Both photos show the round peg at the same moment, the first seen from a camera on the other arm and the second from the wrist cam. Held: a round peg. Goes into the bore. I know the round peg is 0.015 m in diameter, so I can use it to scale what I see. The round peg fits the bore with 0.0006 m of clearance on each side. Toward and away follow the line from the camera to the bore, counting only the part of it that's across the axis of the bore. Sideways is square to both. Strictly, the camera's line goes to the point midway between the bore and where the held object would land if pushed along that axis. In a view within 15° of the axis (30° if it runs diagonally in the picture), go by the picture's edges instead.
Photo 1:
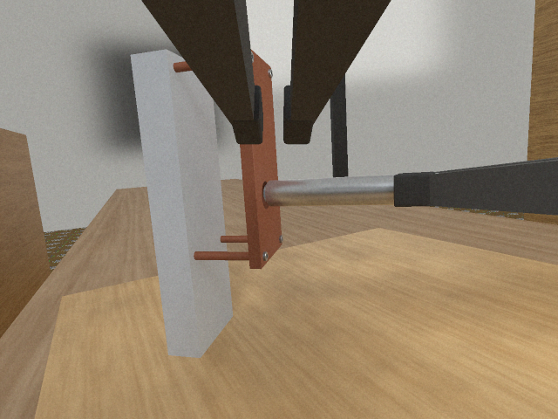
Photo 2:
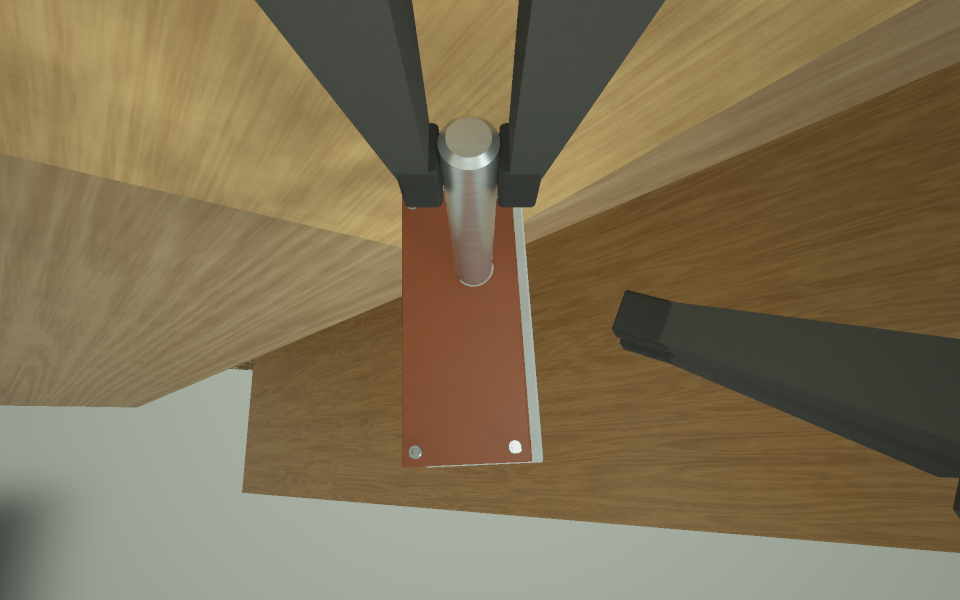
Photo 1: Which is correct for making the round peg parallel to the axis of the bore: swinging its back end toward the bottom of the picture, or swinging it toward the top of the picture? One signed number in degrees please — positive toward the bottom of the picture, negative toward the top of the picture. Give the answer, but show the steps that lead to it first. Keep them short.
Tip at (267, 193)
50 mm back along its center line: (354, 191)
If it were straight, that would be at (356, 190)
The difference has a component of 0.6 px toward the bottom of the picture
At about 1.88 px/mm, that's 0.6 / 1.88 = 0.3 mm
Its back end leans asin(0.3 / 50) = 0° that way
Answer: 0
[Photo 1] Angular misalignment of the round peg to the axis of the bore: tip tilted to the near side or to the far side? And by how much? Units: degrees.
Far side, 9°
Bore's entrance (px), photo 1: (265, 195)
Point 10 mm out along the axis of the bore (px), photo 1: (282, 194)
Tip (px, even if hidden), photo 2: (473, 269)
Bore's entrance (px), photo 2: (474, 268)
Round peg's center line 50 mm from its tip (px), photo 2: (471, 216)
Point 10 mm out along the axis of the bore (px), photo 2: (470, 259)
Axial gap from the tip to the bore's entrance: 1.0 mm
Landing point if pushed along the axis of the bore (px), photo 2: (474, 270)
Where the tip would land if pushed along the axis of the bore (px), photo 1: (265, 193)
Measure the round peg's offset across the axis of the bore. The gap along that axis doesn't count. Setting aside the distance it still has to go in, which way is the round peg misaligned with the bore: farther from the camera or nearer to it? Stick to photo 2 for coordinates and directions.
Nearer
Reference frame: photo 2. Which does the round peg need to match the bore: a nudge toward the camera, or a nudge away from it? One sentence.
It needs a nudge away from the camera.
